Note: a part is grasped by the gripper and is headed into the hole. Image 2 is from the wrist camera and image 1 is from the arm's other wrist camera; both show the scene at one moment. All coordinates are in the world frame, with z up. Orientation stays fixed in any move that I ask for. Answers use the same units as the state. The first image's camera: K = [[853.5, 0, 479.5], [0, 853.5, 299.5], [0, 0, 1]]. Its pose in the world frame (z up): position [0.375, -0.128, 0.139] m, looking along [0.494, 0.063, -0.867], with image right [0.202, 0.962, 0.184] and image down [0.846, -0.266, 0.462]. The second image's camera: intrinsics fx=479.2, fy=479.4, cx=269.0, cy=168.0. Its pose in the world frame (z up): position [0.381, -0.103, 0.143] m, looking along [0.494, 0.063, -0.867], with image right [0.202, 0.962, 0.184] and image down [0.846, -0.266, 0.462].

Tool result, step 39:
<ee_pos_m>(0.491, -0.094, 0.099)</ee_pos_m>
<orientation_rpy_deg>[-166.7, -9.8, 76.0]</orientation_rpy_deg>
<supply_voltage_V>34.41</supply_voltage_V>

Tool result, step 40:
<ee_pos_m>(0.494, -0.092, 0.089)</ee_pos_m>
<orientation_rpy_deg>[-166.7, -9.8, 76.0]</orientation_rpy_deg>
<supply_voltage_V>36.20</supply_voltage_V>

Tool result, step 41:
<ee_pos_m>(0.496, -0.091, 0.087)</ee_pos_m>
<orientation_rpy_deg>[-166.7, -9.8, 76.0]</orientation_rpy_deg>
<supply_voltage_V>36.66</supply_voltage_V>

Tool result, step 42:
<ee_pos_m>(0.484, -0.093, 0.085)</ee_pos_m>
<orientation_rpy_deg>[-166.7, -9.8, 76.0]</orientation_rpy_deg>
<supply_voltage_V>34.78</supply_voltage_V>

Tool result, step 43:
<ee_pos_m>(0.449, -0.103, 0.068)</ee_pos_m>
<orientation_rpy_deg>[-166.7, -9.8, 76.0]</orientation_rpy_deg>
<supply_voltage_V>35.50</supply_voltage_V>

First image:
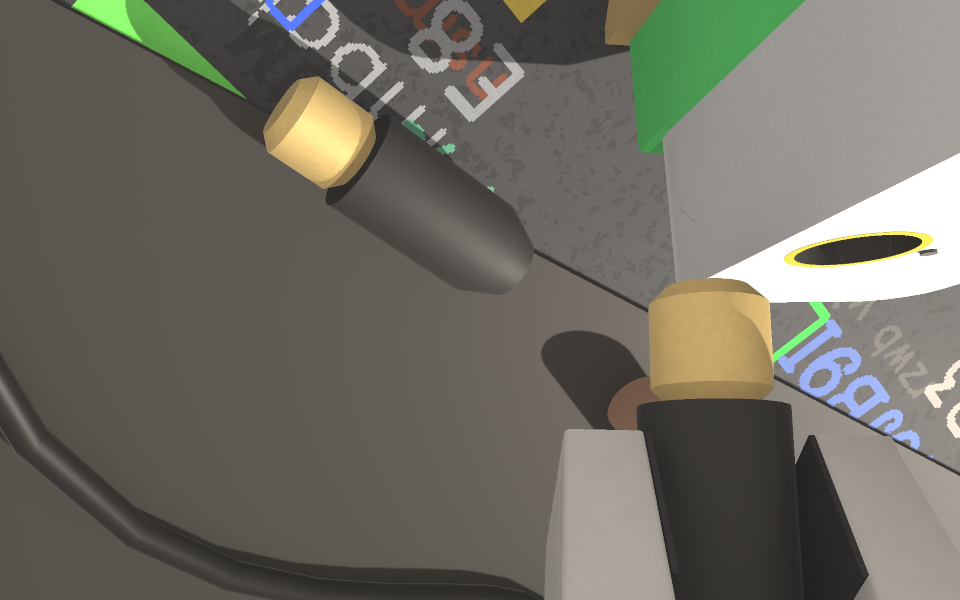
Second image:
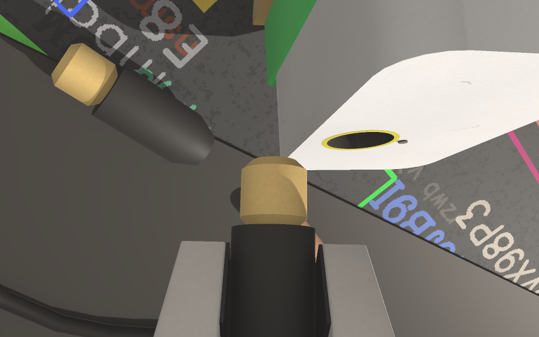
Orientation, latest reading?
[-166.7, -9.8, 76.0]

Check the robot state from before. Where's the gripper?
(0.449, -0.103, 0.068)

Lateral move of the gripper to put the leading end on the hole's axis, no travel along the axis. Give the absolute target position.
(0.453, -0.085, 0.070)
